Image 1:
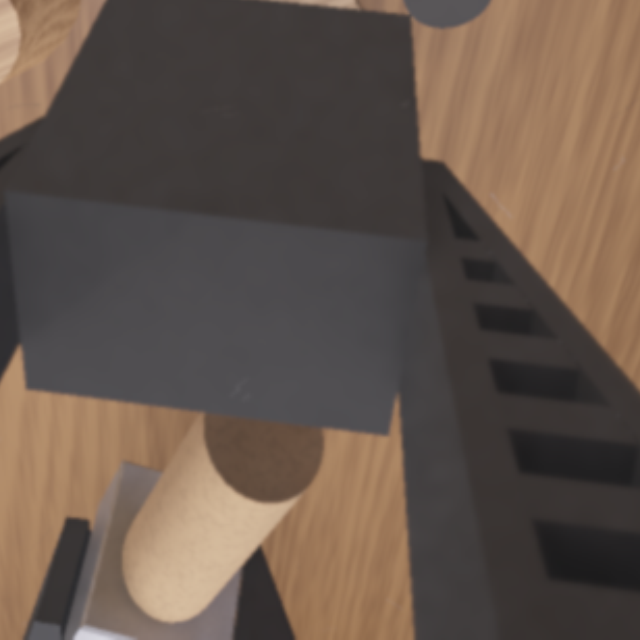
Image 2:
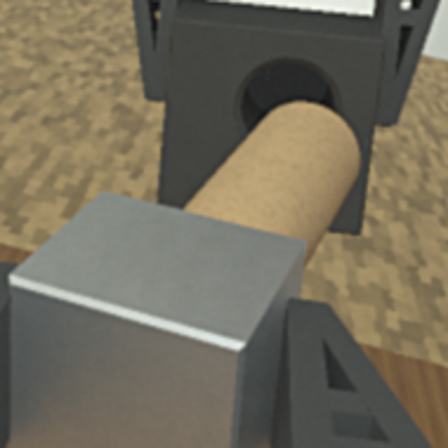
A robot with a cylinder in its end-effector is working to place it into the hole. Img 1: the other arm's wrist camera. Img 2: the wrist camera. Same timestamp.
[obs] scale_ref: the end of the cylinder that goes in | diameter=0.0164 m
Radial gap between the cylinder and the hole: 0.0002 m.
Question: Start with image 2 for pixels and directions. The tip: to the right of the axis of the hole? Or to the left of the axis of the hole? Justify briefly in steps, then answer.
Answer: Tip at [306, 153], hole at [288, 110]
Gap along the axis ≈ 24.0 mm
Pushed straight in, it lands at [302, 113]
Its miss has a component of 14.5 px right
Scale that way ≈ 5.72 px/mm
Offset = 14.5 / 5.72 = 2.5 mm
So: Right
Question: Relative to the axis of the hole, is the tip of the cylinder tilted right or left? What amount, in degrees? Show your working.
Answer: Tip at [306, 153]
50 mm back along its center line: [180, 328]
If it were straight, that would be at [319, 300]
The difference has a component of 139.0 px left
At about 9.65 px/mm, that's 139.0 / 9.65 = 14.4 mm
Its tail end leans asin(14.4 / 50) = 17° that way, so its tip points right
So: 17° right
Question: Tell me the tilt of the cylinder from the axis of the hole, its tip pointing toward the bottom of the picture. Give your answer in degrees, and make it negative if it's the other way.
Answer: -6
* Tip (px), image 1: [264, 431]
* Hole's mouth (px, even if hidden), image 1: [254, 302]
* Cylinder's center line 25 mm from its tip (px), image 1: [210, 506]
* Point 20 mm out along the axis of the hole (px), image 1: [246, 410]
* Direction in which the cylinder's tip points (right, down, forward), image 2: [0.38, -0.26, 0.89]
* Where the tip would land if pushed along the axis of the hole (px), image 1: [276, 303]
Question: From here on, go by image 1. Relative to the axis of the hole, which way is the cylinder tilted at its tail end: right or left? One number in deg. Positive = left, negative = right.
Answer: 16
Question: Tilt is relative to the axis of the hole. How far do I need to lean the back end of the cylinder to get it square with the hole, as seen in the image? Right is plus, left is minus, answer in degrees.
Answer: 16°
